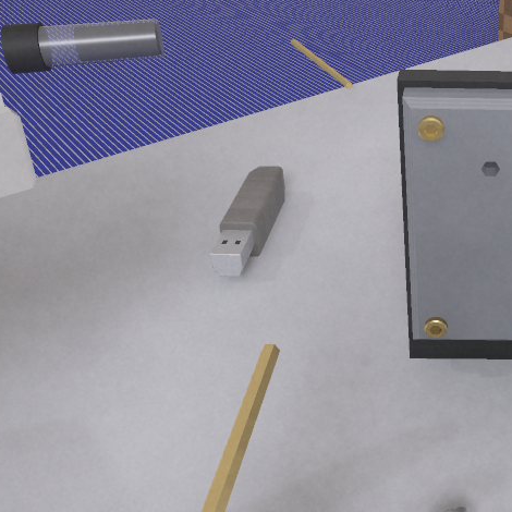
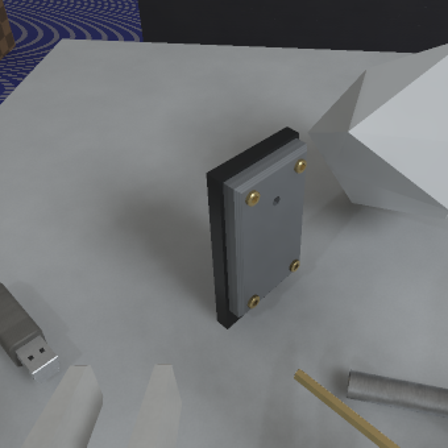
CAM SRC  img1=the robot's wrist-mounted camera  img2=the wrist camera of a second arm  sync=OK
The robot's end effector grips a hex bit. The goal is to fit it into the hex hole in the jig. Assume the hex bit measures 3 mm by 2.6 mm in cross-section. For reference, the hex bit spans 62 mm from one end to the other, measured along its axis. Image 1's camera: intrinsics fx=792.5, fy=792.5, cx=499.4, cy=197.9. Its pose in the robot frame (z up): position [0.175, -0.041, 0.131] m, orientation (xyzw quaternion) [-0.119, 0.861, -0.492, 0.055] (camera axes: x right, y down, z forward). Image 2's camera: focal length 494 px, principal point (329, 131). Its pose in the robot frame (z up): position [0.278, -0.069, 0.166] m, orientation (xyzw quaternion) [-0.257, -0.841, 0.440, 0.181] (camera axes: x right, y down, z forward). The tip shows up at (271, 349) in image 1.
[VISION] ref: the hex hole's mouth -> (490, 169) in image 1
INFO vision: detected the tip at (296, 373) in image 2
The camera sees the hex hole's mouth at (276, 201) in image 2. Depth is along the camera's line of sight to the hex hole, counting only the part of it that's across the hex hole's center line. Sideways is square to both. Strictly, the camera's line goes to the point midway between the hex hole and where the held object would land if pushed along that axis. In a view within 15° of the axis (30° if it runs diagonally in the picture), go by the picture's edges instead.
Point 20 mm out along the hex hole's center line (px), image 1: (490, 223)
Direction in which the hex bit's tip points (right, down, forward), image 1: [-0.02, -0.49, 0.87]
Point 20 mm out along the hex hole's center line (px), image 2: (323, 230)
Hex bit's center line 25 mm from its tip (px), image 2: (378, 438)
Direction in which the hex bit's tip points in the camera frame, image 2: [-0.79, -0.36, 0.49]
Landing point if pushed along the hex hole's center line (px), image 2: (194, 288)
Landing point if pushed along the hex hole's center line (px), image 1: (317, 216)

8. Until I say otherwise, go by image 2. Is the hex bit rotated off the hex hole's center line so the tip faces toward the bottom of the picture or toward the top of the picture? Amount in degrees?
Down, 1.1 deg

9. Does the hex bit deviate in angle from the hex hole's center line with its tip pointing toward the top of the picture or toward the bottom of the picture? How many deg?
Down, 1.1 deg

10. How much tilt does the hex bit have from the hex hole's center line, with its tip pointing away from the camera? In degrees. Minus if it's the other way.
1.2

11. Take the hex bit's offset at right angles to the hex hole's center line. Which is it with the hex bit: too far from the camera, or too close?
Too close to the camera, 9 mm.

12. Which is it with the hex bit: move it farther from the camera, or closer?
Move it farther from the camera, 9 mm.
